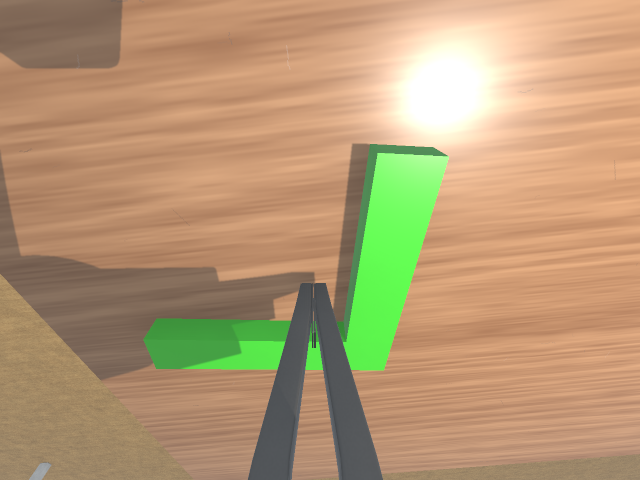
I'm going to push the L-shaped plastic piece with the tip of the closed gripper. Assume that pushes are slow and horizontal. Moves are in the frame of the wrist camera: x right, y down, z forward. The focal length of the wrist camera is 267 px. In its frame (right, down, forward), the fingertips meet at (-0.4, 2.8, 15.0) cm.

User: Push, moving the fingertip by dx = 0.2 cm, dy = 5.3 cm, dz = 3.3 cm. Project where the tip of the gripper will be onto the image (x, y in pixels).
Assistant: (318, 359)

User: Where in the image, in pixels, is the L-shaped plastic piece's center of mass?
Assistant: (315, 312)

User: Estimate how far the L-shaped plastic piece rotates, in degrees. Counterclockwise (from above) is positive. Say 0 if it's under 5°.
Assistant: 0

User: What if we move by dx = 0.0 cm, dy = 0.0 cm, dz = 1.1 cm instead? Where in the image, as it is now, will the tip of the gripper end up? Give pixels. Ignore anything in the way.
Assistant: (313, 287)

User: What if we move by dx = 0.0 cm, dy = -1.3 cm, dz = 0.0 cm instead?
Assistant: (313, 267)

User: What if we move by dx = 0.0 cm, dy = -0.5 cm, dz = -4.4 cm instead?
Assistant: (309, 299)

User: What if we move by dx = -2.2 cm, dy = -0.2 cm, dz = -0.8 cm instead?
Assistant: (271, 289)
